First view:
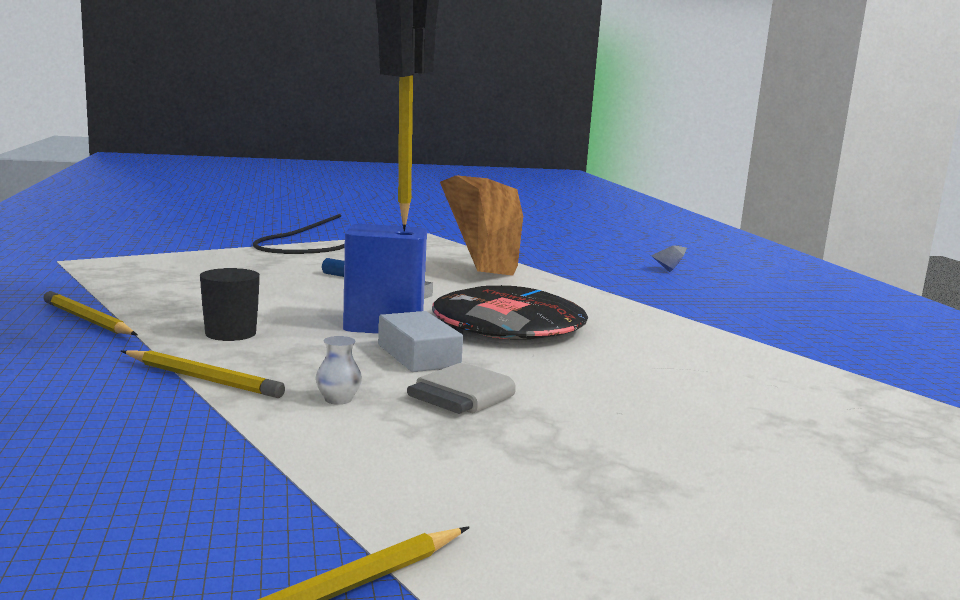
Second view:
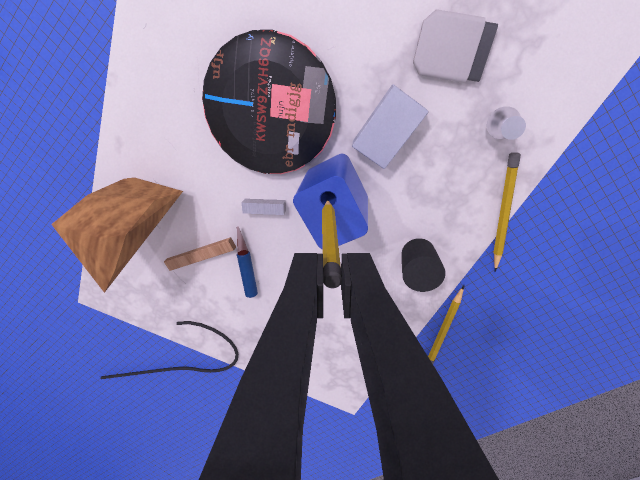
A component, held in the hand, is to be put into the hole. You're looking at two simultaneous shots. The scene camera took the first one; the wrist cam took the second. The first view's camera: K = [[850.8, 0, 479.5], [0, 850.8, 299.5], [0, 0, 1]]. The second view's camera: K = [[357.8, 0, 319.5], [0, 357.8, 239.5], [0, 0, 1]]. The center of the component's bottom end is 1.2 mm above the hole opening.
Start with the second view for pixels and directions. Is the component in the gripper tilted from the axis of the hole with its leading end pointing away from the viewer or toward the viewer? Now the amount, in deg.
4° away

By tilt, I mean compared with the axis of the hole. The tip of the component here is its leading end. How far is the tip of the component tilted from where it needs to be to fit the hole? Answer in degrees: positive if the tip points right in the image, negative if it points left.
-6°

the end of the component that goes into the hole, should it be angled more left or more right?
right

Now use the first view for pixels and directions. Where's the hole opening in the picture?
(404, 233)

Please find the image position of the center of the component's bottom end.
(404, 231)

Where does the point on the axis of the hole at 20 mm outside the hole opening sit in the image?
(405, 200)

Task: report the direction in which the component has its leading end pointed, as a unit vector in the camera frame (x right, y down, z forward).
[-0.05, 0.92, 0.38]

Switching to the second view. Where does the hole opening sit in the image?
(328, 199)

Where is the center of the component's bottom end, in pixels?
(327, 200)

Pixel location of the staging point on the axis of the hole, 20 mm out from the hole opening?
(325, 210)

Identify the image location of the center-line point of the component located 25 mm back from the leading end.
(328, 213)

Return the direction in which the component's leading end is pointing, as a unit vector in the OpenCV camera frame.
[0.00, -0.42, 0.91]

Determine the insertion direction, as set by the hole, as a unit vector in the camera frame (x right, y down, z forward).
[0.12, -0.46, 0.88]

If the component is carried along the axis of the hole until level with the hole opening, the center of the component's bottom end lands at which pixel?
(327, 199)

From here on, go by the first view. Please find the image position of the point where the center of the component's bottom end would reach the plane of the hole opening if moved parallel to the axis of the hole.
(404, 233)
